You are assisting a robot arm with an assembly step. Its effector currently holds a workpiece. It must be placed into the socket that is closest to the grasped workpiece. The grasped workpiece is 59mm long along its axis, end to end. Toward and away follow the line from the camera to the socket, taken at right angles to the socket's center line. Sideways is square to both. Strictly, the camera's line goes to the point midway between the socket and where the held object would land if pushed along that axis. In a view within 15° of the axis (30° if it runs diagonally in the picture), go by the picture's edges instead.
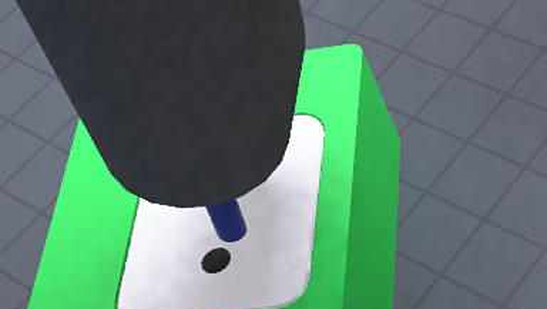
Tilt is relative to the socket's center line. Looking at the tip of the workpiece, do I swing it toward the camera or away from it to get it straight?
Toward
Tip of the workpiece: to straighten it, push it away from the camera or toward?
Toward
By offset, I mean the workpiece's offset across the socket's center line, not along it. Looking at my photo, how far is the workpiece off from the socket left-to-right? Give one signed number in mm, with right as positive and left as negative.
+5.2 mm
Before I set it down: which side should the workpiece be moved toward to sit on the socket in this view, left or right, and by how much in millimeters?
Left, 5.2 millimeters
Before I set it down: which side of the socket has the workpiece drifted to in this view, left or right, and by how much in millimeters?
Right, 5.2 millimeters
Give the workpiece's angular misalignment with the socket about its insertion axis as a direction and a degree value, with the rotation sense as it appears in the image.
clockwise 2.3 deg
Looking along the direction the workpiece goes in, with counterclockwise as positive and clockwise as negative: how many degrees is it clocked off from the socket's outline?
-2.3°
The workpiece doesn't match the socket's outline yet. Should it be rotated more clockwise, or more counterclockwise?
It should be rotated more counterclockwise.
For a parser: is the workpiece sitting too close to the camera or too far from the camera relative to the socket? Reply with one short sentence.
It is too close to the camera.
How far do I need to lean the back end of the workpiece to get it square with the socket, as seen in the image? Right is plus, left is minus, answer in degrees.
-9.7°
